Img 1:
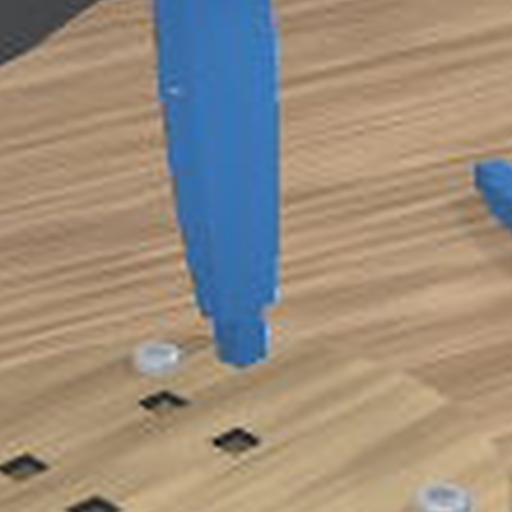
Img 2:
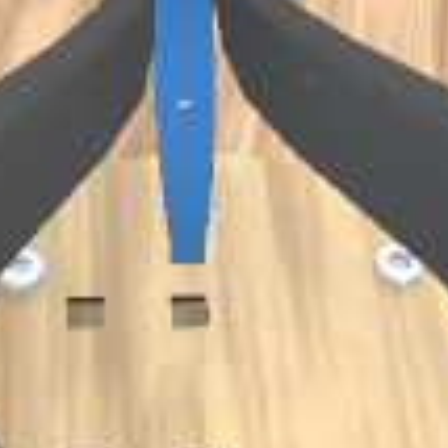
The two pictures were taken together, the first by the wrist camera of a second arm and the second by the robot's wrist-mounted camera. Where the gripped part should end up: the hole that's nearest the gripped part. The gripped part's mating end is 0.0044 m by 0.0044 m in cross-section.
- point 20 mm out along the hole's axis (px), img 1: [228, 294]
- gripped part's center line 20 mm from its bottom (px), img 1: [228, 207]
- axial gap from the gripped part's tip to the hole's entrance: 10.2 mm
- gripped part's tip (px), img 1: [241, 359]
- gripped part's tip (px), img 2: [186, 251]
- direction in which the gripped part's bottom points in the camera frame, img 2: [0.08, 0.74, 0.67]
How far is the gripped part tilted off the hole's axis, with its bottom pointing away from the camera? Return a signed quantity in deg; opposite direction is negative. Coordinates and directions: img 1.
-2.0
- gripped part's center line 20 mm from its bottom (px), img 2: [183, 153]
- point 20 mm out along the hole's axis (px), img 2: [195, 219]
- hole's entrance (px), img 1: [235, 441]
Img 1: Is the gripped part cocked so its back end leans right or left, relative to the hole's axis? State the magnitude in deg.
2.0° left
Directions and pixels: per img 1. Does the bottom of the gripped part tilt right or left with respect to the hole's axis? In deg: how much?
2.0° right
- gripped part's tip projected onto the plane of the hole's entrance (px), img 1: [245, 433]
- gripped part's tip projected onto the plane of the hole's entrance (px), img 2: [184, 297]
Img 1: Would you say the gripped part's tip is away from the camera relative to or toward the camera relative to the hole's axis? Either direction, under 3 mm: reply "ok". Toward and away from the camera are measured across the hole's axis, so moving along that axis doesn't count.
ok
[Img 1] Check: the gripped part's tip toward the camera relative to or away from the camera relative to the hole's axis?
away
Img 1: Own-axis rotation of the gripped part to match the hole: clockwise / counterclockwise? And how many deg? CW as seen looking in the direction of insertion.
Can't tell exactly from this view: probably between 20.0° clockwise and 11.0° counterclockwise. I'd look again from closer, or from another side.
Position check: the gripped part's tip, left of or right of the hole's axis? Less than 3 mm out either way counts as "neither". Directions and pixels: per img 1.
neither
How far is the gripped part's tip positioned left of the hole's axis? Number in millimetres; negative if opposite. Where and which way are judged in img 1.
-1.3
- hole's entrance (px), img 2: [189, 311]
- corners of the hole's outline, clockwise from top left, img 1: [207, 441], [237, 427], [264, 441], [234, 455]
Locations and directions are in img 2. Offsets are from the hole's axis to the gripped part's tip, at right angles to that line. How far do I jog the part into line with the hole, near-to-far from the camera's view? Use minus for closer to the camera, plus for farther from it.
-2.1 mm
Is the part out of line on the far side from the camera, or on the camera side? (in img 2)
On the far side from the camera, 2.1 mm.
